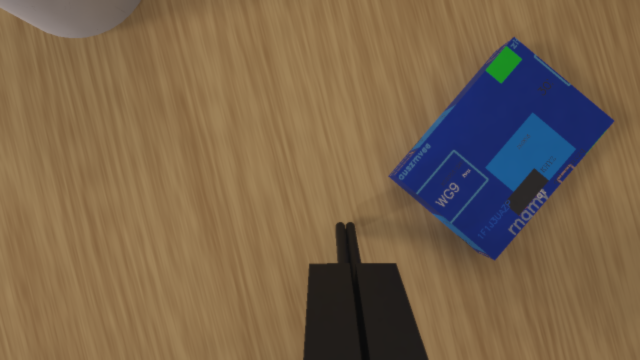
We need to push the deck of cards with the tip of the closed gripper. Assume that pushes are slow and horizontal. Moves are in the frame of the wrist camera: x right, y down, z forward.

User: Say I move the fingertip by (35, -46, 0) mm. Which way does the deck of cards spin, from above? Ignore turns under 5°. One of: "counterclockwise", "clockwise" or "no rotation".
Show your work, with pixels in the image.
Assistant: The push goes from (344, 228) to (417, 135).
In the image, it goes mostly up.
The center of mass is at (495, 150).
The push's line passes left of the center of mass.
Pushing up, left of the center of mass, turns it clockwise.
Answer: clockwise

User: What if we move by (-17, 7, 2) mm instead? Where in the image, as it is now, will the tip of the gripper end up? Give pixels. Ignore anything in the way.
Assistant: (309, 242)
